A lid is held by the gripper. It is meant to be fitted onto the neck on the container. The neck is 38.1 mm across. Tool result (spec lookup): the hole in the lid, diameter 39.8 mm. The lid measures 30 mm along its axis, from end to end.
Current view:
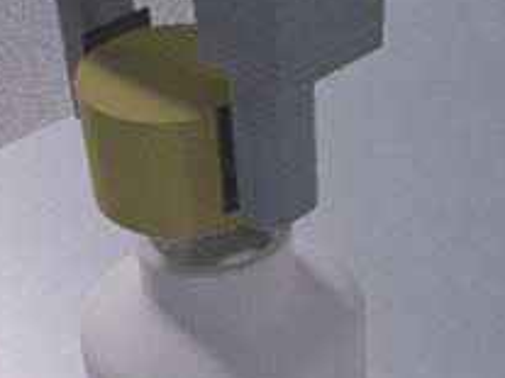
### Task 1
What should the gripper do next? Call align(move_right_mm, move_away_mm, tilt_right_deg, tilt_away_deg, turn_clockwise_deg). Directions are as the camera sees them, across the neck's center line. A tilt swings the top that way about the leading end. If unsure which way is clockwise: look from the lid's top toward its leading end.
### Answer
align(4.5, 3.2, 0, 0, 0)
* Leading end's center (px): (189, 183)
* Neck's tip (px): (213, 227)
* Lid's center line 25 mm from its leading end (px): (177, 88)
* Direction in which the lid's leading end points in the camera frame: [0.02, 0.78, 0.63]
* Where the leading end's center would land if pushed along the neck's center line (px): (195, 236)
